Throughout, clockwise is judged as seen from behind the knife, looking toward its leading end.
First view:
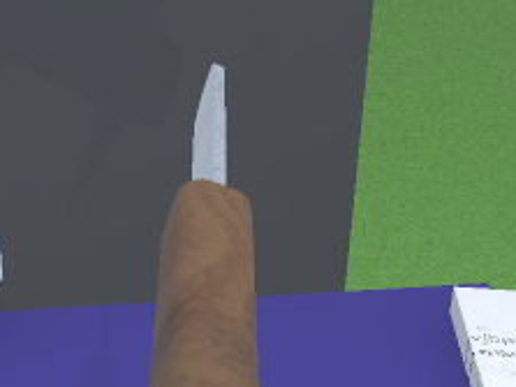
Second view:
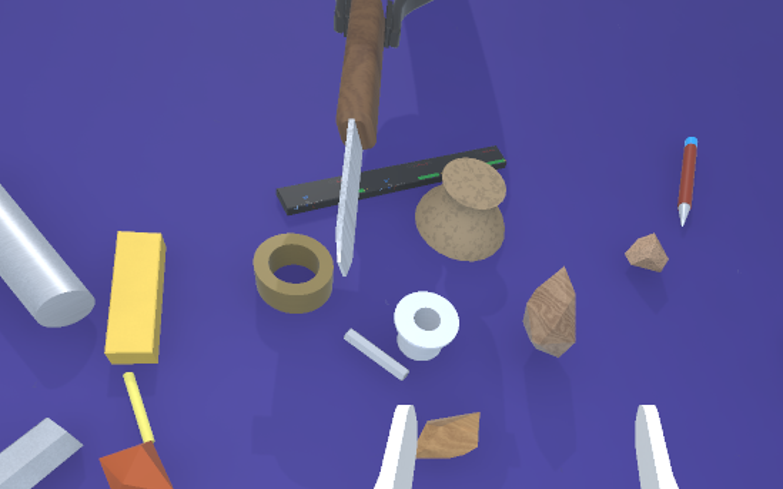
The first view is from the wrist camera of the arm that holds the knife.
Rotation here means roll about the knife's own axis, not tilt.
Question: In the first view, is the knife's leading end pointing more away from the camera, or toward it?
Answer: Away

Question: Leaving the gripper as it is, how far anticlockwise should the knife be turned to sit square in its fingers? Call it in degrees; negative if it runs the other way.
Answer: 17

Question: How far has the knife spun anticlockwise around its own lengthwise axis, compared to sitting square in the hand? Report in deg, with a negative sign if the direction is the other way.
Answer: -17
